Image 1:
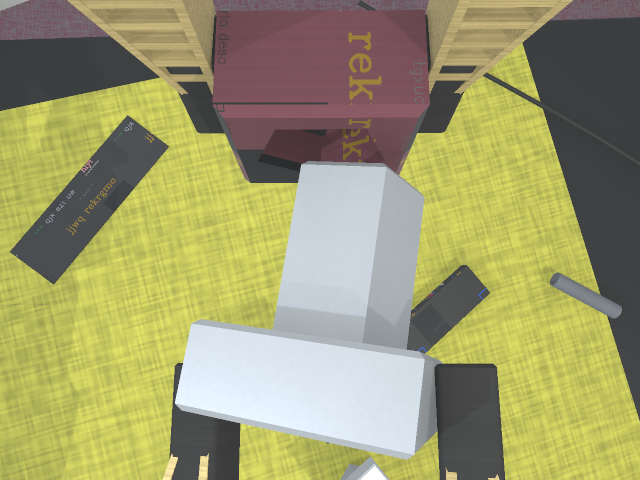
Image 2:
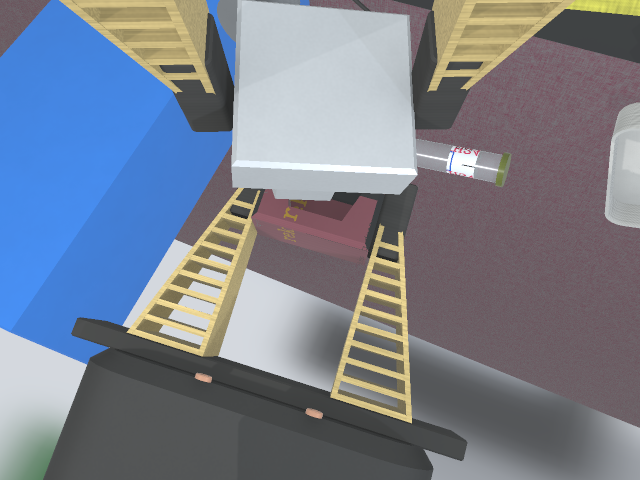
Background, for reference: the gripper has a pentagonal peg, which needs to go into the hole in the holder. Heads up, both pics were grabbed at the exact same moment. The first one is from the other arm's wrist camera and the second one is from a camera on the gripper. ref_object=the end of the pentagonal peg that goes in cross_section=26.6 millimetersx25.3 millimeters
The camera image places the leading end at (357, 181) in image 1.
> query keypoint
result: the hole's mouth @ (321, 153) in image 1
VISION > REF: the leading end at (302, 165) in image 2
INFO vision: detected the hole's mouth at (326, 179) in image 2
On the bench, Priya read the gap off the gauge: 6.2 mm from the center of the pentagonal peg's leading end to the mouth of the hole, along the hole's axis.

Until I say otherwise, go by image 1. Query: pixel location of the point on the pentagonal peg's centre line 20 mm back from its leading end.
(343, 276)
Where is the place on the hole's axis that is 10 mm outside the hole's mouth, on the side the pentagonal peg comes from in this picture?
(321, 199)
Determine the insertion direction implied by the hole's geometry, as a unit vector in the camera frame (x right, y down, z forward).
[0.00, -0.98, 0.22]
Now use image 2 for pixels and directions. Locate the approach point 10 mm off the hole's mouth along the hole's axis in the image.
(326, 166)
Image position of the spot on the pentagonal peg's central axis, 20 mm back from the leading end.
(310, 137)
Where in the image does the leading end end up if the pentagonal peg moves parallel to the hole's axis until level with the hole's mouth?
(303, 173)
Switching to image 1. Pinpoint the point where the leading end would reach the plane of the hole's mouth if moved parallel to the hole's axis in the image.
(357, 153)
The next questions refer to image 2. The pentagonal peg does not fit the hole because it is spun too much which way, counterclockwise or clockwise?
counterclockwise
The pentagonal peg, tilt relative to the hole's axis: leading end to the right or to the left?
left
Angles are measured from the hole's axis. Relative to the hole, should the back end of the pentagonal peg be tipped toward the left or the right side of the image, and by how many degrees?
Toward the left side, 8 degrees
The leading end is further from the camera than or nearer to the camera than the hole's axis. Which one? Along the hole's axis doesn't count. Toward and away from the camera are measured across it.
further
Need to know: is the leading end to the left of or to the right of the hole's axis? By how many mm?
7.1 mm left
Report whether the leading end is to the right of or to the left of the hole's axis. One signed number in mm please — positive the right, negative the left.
-7.1
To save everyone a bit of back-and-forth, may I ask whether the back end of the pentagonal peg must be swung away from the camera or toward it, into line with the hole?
Away
